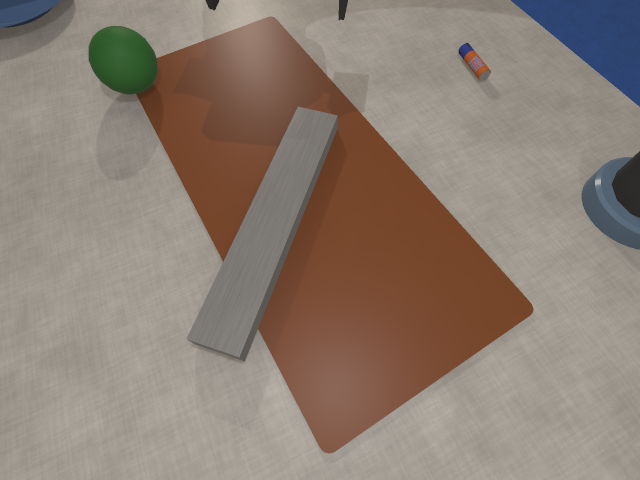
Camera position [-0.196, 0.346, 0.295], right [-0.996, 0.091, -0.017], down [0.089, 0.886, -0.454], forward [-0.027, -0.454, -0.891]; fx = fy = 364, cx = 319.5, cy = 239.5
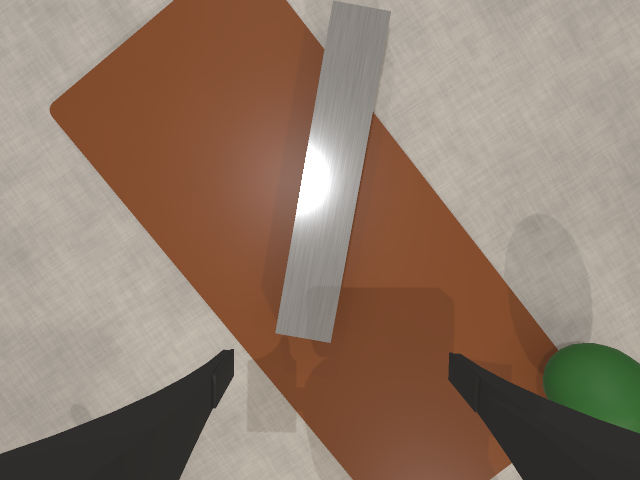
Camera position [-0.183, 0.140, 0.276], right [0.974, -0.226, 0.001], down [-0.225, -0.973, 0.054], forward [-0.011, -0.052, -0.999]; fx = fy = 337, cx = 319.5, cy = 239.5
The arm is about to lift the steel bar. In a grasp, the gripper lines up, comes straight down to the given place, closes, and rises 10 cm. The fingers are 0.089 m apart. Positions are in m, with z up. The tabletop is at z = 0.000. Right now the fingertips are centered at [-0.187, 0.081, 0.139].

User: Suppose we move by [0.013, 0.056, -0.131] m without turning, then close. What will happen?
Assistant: It swings in the fingers, since they grip too far from its center of mass.

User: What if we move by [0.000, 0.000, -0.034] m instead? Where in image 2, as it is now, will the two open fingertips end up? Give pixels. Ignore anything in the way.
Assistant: [250, 335] and [423, 337]

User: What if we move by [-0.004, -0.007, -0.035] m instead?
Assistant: [246, 348] and [418, 351]
